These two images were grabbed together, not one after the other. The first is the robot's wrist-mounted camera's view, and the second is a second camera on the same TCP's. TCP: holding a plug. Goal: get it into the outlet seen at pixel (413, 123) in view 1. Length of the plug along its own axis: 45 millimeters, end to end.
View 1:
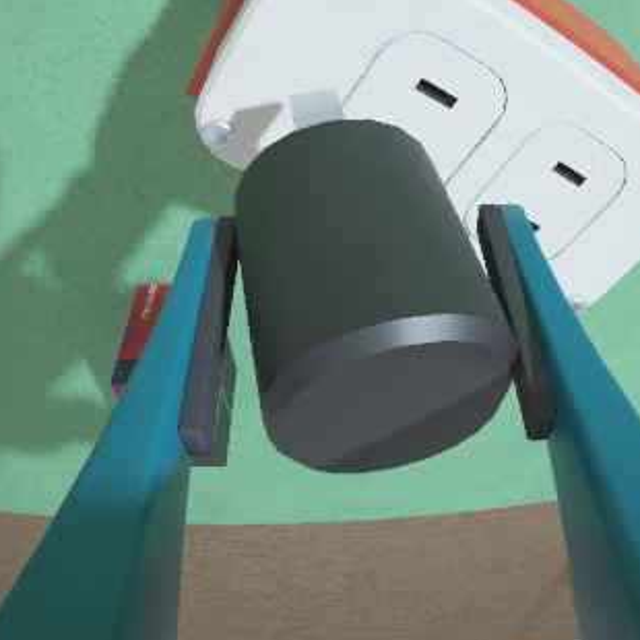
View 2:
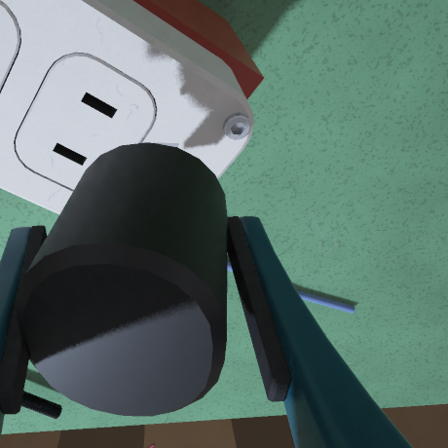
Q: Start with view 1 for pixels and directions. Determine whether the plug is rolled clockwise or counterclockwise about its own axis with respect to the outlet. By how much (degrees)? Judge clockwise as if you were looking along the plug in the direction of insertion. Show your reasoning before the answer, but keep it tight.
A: Across its tip, its midline runs from [292, 135] to [336, 128]
Matched to the outlet, that would run from [295, 125] to [333, 139]
So it's rolled about 34° counterclockwise
=> counterclockwise, 34°
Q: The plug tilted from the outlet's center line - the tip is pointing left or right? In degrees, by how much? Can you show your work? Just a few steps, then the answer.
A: Tip at [314, 132]
30 mm back along its center line: [361, 295]
If it were straight, that would be at [307, 280]
The difference has a component of 51.1 px right
At about 9.44 px/mm, that's 51.1 / 9.44 = 5.4 mm
Its back end leans asin(5.4 / 30) = 10° that way, so its tip points left
=> left, 10°
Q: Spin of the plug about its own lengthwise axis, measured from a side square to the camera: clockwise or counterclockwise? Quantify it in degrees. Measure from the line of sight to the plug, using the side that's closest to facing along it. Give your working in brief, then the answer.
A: Across its tip, its midline runs from [292, 135] to [336, 128]
Square to the camera, that would run from [293, 138] to [336, 126]
So it's rolled about 9° clockwise
=> clockwise, 9°
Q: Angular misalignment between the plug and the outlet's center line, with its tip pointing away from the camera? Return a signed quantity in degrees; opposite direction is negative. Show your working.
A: If it were straight, the plug would be seen about 31° from end-on
It's seen about 37° from end-on
Its back end leans 37 - 31 = 6° away from the camera, so its tip points toward the camera
=> -6
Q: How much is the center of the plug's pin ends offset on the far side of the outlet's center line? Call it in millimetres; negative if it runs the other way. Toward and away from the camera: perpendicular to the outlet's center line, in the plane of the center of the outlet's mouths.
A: -5.9
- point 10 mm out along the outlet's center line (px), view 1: [420, 157]
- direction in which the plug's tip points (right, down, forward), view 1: [-0.22, -0.69, 0.69]
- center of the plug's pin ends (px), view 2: [161, 176]
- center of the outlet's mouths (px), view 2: [84, 130]
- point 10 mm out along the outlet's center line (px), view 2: [81, 155]
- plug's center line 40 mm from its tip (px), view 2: [124, 317]
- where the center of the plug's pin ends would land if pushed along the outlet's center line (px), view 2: [158, 150]
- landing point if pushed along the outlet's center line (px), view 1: [316, 98]
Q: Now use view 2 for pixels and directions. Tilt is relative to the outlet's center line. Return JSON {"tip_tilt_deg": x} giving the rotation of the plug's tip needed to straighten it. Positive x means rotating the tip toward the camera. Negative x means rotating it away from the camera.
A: {"tip_tilt_deg": 6}
